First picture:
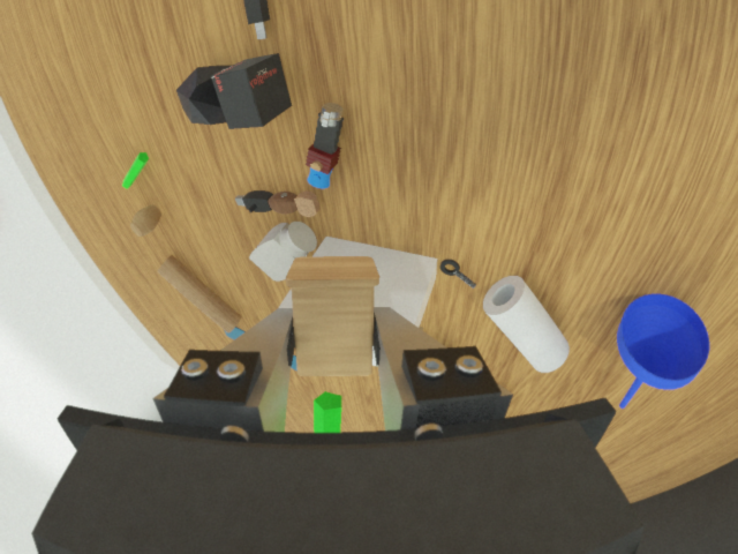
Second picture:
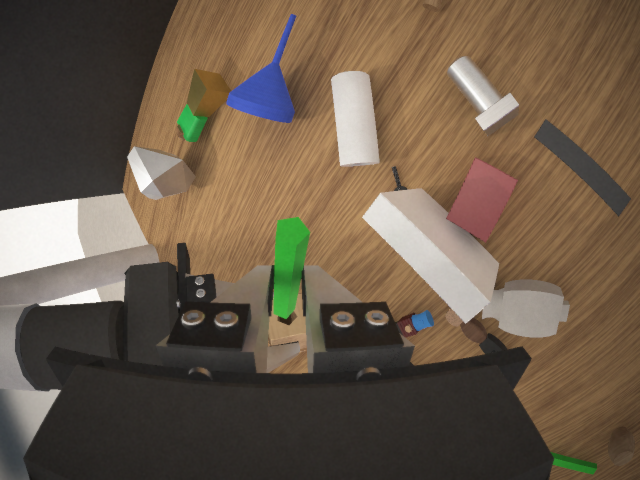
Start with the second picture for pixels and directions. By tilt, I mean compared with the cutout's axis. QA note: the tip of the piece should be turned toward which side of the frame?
Right
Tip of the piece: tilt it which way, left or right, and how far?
4° to the right
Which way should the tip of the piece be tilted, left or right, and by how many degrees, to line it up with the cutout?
Right, 4 degrees
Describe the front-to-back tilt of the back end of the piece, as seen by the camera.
Leaning toward the camera
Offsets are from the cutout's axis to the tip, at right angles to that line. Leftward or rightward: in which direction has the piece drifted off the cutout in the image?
Leftward
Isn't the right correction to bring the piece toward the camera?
No
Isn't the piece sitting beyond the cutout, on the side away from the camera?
No
